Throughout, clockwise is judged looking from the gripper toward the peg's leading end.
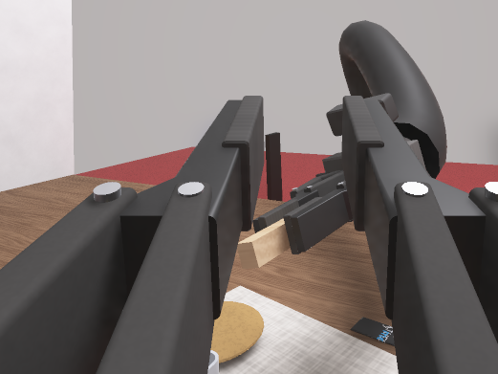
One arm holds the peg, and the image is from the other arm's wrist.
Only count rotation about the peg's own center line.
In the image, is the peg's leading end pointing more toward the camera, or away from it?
Toward
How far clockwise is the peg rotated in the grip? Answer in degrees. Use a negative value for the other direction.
5
